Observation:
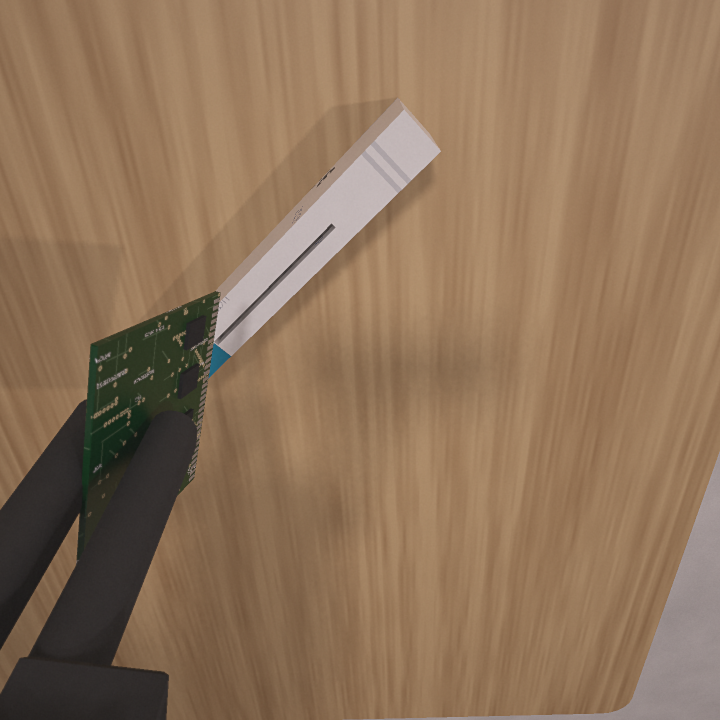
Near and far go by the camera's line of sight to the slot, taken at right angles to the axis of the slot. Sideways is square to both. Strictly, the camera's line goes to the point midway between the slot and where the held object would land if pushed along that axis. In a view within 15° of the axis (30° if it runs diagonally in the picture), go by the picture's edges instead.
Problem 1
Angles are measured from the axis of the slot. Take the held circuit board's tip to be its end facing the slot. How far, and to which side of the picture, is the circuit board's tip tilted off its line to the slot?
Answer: 15° to the right

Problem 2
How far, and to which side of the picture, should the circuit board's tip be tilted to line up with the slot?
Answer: 15° to the left

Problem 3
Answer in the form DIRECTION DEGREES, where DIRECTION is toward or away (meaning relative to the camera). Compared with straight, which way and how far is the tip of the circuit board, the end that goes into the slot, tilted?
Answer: away 7

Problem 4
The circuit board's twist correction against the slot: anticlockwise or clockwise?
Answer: The twist correction is clockwise.

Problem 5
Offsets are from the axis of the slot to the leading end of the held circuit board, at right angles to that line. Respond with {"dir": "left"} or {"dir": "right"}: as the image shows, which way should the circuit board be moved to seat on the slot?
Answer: {"dir": "right"}

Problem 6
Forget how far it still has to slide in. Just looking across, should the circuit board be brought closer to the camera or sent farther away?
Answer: closer
